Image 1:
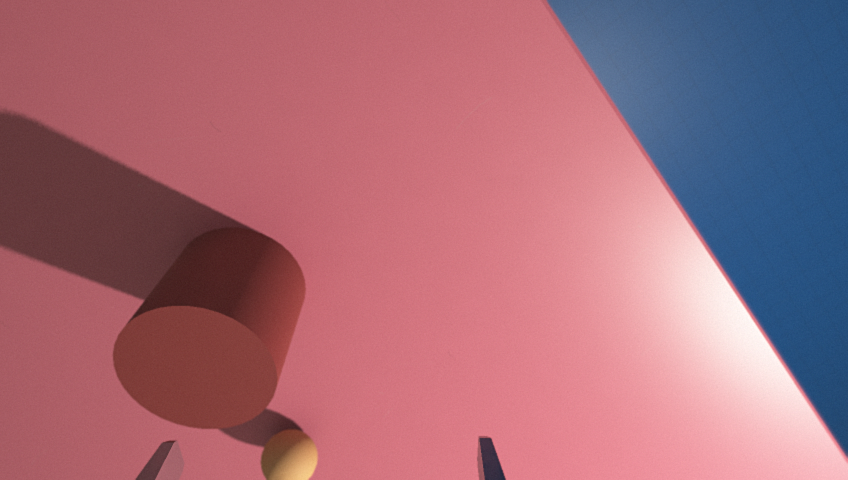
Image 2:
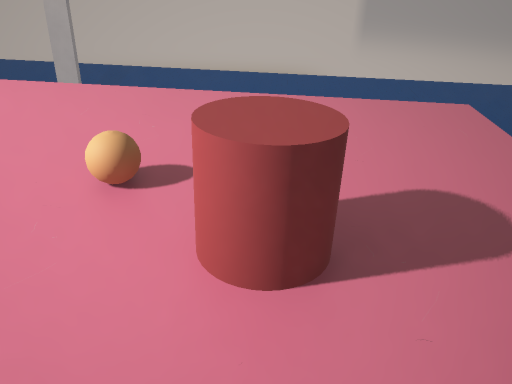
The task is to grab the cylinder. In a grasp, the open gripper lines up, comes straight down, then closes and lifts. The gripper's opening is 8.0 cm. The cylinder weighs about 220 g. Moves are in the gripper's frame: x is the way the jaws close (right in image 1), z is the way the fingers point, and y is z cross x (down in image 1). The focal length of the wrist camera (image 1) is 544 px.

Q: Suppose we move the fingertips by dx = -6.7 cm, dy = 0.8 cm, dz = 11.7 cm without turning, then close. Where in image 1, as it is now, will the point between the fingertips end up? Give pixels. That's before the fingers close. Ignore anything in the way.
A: (221, 258)

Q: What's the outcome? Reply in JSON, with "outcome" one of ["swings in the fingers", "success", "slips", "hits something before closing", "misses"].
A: {"outcome": "slips"}

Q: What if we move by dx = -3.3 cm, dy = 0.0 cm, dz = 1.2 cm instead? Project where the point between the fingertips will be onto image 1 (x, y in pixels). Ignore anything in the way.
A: (221, 418)

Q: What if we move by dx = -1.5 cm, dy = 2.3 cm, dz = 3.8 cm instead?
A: (307, 408)

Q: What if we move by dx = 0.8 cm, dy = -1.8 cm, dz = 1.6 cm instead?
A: (361, 357)
